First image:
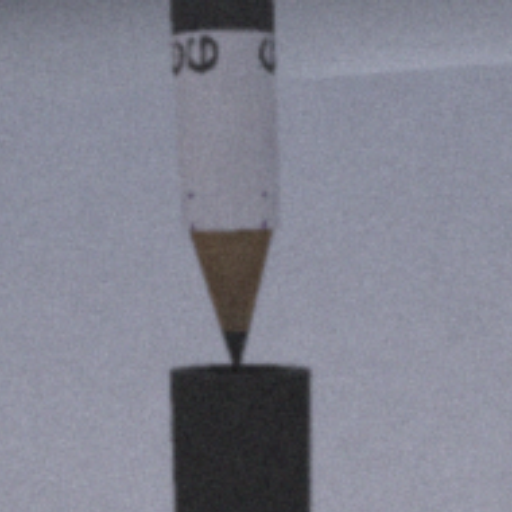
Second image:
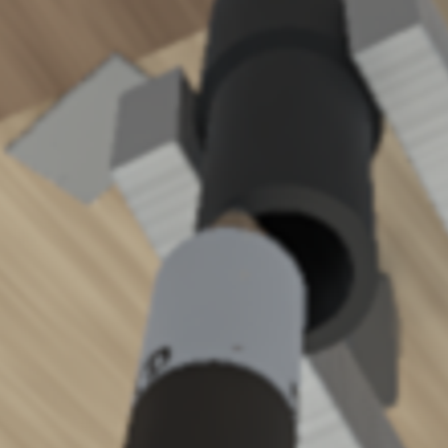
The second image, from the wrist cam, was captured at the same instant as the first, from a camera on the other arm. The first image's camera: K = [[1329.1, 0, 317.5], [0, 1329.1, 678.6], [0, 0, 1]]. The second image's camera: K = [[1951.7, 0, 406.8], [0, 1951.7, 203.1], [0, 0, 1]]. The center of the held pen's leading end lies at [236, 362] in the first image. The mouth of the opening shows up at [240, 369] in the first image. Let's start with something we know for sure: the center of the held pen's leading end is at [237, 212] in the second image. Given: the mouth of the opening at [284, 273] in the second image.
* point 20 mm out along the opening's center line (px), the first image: [236, 158]
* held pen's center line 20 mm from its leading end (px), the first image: [228, 160]
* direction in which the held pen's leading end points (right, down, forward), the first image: [0.02, 0.94, 0.33]
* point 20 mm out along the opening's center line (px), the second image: [279, 402]
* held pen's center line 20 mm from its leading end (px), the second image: [223, 342]
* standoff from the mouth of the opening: 0.2 mm
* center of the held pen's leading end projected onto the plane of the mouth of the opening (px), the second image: [237, 211]
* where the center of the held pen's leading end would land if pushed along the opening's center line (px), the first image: [236, 364]
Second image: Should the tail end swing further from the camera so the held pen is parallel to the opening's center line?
no
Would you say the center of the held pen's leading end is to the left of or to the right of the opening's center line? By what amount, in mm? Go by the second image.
left, 3.7 mm
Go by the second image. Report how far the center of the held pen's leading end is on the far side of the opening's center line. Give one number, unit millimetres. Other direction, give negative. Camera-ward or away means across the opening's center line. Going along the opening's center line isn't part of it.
-4.8
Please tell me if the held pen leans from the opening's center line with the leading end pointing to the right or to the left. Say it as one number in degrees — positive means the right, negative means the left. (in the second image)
0.4
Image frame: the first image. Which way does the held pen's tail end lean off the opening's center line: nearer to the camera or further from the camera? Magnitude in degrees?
nearer, 1.2 degrees
